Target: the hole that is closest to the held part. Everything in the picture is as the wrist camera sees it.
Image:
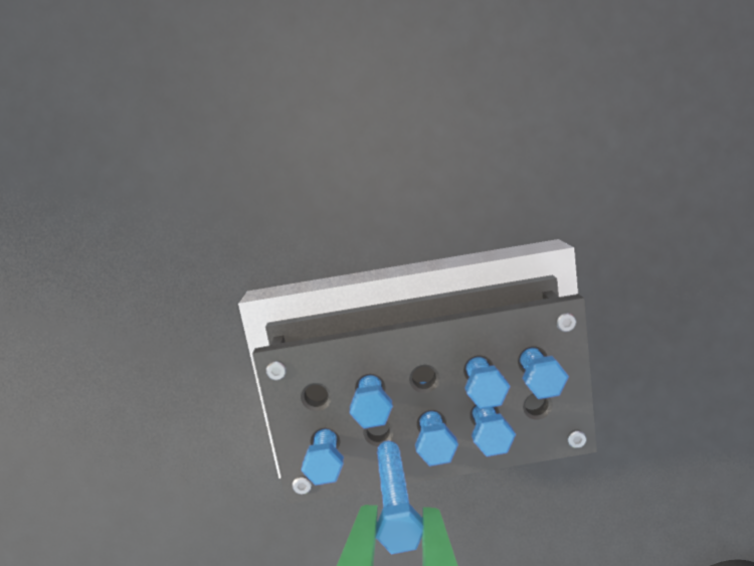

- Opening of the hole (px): [378, 432]
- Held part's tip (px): [388, 450]
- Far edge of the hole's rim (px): [379, 443]
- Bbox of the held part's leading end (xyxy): [377, 440, 398, 460]
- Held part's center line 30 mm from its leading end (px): [397, 509]
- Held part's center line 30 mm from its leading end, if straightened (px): [393, 511]
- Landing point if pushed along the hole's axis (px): [387, 442]

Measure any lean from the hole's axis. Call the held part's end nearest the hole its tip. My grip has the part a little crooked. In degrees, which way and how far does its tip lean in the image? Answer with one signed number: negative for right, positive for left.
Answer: 2°

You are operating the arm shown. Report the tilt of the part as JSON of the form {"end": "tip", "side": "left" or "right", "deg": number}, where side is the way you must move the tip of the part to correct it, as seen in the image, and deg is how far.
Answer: {"end": "tip", "side": "right", "deg": 2}

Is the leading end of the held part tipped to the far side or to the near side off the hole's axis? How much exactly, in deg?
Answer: Far side, 1°

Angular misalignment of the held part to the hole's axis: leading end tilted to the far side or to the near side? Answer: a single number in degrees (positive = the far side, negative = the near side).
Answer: 1

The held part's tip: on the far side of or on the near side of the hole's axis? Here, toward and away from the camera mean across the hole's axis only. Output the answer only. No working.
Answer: Far side

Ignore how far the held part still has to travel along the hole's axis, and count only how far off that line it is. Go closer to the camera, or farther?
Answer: Closer.
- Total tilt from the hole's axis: 2°
